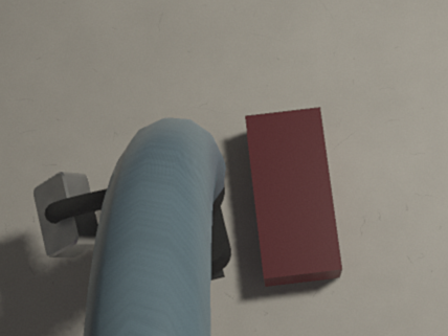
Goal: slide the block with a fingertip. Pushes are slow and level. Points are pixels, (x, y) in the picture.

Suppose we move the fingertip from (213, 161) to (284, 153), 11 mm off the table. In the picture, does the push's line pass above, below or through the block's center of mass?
Above it

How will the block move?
It slides, and turns clockwise by about 25° (seen from above).
